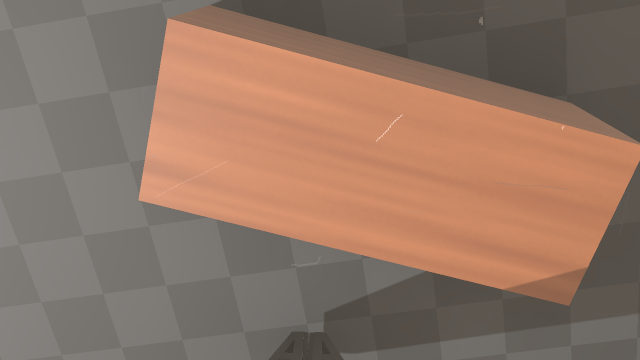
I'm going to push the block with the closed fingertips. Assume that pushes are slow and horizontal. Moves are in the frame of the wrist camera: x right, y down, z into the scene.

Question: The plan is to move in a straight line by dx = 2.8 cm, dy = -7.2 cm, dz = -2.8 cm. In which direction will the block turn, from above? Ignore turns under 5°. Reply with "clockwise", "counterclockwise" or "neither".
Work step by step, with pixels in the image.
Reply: The push goes from (308, 352) to (427, 77).
In the image, it goes mostly up.
The center of mass is at (378, 146). Projected to the push's height, it's at (374, 130).
The push's line passes right of the center of mass.
Pushing up, right of the center of mass, turns it counterclockwise.
Answer: counterclockwise
